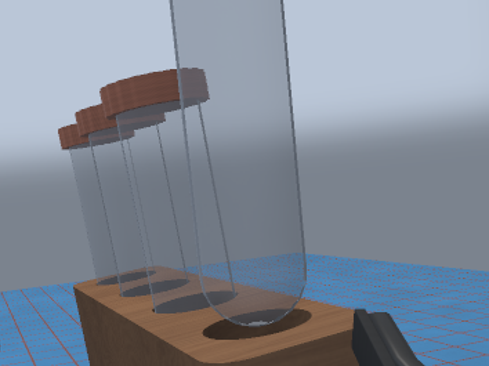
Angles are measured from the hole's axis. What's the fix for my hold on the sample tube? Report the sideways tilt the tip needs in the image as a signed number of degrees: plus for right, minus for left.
4.7°
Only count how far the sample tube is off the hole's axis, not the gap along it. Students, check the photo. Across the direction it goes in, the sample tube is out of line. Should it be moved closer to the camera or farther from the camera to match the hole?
Farther
